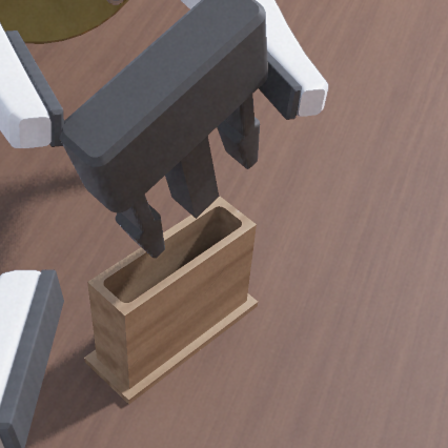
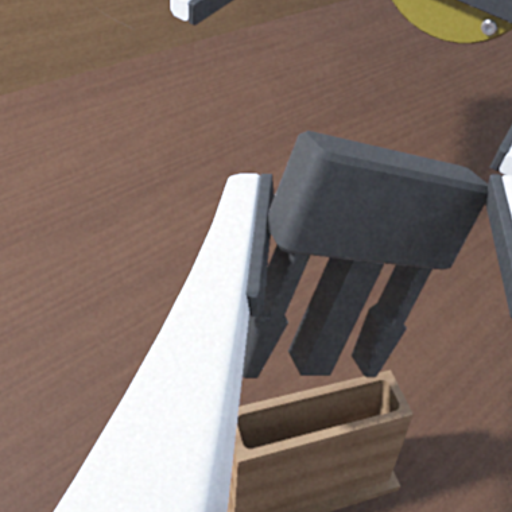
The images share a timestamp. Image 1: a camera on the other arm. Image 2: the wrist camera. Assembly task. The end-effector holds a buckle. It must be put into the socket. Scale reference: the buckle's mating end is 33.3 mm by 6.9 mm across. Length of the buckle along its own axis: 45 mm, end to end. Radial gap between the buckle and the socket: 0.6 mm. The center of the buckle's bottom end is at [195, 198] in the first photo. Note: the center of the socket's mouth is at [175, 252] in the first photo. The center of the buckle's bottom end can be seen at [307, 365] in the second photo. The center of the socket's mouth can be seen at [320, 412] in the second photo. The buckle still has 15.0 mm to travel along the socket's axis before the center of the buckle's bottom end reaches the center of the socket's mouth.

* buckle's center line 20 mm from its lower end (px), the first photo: [183, 149]
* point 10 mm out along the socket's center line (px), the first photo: [175, 219]
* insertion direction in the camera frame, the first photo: [-0.10, 0.60, 0.79]
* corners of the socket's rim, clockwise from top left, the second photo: [234, 415], [386, 378], [402, 409], [244, 451]
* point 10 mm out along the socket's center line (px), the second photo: [326, 383]
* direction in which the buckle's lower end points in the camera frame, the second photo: [-0.36, 0.86, 0.37]
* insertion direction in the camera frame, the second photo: [-0.12, 0.77, 0.62]
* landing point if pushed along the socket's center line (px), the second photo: [300, 409]
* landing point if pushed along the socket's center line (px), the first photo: [193, 247]

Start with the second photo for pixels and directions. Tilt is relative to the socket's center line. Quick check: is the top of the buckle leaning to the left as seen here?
No.

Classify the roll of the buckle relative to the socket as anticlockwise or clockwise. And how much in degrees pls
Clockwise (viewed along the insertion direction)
1.0° anticlockwise

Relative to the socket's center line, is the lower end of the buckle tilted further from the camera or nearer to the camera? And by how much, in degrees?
17.0° nearer

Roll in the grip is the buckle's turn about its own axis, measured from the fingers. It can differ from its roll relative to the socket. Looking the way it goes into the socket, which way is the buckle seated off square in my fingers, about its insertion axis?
Counterclockwise

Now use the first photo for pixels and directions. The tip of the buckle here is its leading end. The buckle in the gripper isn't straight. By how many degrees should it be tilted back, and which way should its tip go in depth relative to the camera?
19.6°, tip toward the camera

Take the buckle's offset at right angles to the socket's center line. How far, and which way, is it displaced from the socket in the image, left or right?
4 mm right

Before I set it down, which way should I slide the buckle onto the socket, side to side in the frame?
Left
